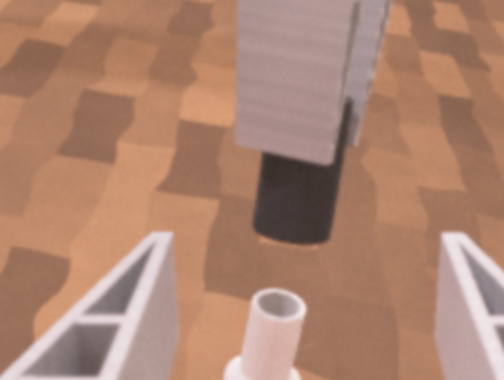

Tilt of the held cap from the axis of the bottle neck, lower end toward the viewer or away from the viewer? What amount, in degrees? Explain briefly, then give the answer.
If it were straight, the held cap would be seen about 61° from end-on
It's seen about 72° from end-on
Its back end leans 72 - 61 = 11° away from the viewer, so its lower end points toward the viewer
Final answer: Toward, 11°

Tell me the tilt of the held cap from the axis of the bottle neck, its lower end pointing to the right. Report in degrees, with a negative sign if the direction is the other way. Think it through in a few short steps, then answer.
Lower end at [291, 232]
10 mm back along its center line: [298, 182]
If it were straight, that would be at [300, 187]
The difference has a component of 2.9 px to the left
At about 5.27 px/mm, that's 2.9 / 5.27 = 0.6 mm
Its back end leans asin(0.6 / 10) = 3° that way, so its lower end points to the right
Final answer: 3
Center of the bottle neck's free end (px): [279, 304]
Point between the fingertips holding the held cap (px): [298, 144]
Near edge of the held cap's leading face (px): [288, 244]
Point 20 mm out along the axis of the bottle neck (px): [297, 220]
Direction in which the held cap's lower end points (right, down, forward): [-0.15, 0.93, 0.34]
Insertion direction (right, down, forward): [-0.19, 0.83, 0.52]
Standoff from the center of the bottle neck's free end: 17.0 mm
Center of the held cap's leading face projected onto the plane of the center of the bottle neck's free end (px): [275, 303]
